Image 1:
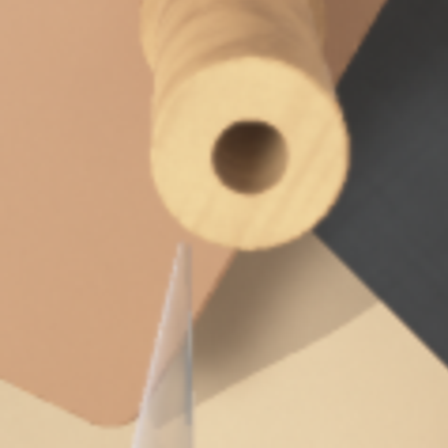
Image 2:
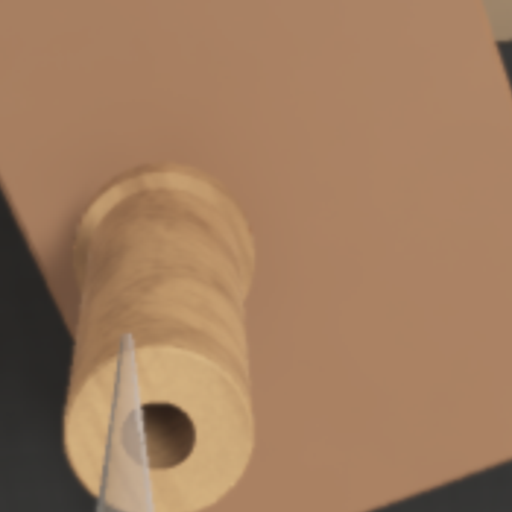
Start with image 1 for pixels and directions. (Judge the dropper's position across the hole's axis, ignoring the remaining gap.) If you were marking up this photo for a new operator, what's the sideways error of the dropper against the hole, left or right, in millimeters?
Left, 7.3 mm

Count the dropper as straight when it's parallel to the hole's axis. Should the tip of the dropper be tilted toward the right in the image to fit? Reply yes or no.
no

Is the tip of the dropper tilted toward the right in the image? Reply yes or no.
yes

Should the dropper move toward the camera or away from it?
toward

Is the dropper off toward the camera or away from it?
away
